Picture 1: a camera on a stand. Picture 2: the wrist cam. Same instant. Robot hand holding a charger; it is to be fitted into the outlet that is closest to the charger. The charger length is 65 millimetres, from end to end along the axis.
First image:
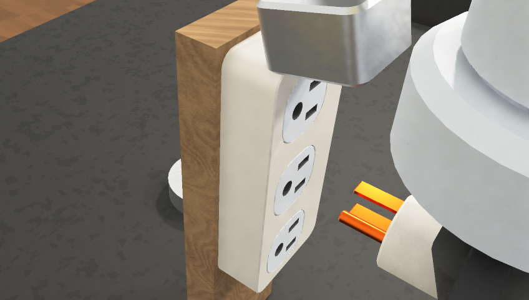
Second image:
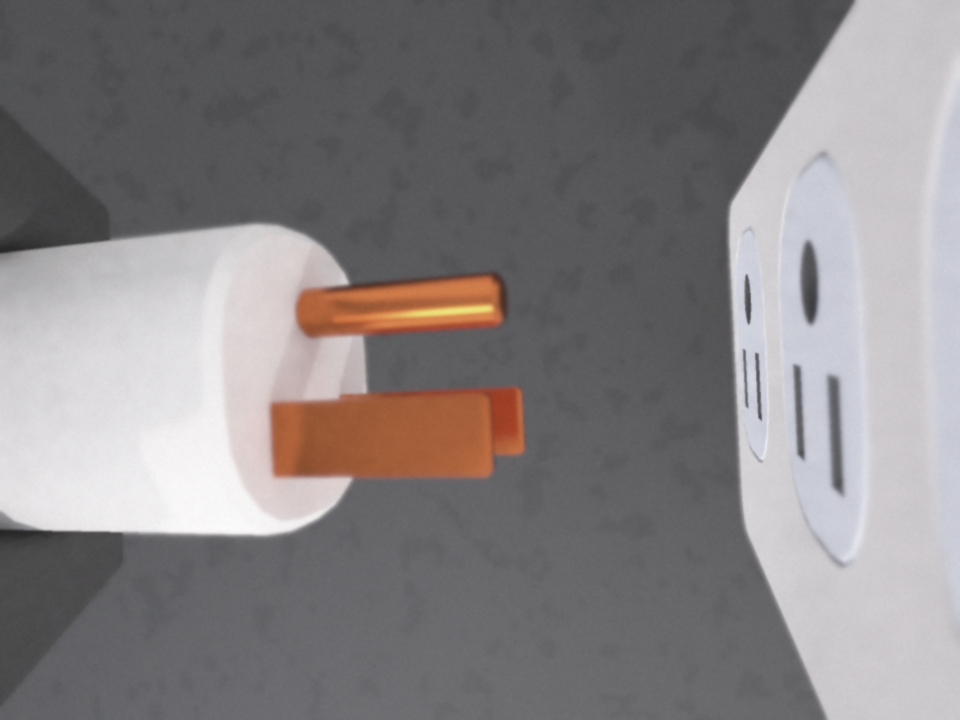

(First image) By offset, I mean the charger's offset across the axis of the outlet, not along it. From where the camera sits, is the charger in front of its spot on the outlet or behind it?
in front
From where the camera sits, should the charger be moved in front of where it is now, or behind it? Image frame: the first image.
behind
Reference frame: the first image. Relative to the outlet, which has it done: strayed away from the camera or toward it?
toward
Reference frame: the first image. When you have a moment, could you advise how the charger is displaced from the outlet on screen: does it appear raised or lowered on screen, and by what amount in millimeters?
Raised, 0.8 mm
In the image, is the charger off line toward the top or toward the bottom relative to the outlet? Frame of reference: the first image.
Toward the top
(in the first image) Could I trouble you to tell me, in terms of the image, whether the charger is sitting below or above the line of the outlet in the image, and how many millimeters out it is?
Above, 0.8 mm
